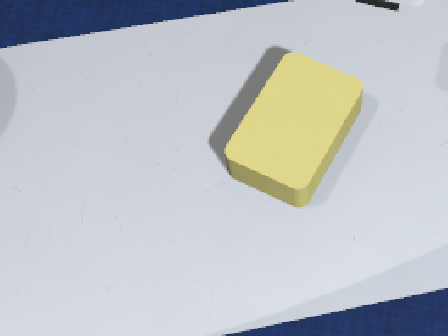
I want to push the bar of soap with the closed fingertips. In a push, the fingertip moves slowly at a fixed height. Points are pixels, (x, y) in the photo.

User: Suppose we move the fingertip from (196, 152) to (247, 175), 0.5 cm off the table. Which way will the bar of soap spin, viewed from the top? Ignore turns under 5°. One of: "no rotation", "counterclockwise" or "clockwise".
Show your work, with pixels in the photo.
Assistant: In the photo, it goes mostly right.
The center of mass is at (295, 128). Projected to the push's height, it's at (296, 134).
The push's line passes below the center of mass.
Pushing right, below the center of mass, turns it counterclockwise.
Answer: counterclockwise
